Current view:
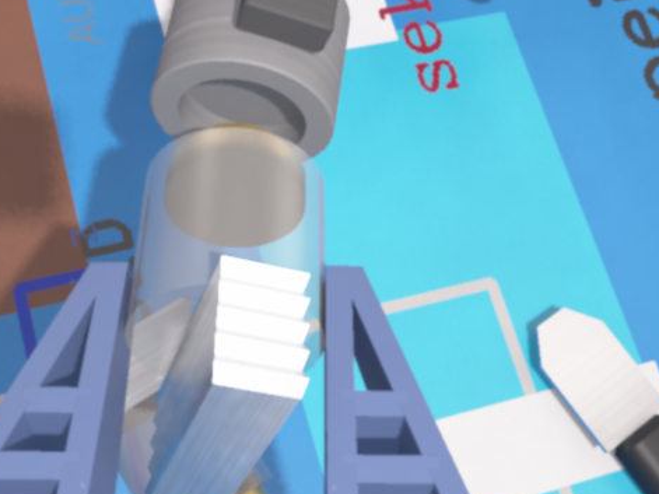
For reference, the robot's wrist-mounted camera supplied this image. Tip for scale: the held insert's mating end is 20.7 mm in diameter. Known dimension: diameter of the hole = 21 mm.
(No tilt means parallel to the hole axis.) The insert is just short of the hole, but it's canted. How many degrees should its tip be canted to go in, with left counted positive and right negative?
-5°
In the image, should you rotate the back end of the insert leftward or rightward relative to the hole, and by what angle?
Leftward, 5°
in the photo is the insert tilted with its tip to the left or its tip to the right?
left
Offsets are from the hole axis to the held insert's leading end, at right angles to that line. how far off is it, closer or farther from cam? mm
closer, 6.4 mm
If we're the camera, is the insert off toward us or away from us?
toward us
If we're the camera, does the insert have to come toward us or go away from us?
away from us
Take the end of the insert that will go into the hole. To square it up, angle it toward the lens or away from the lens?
Toward the lens
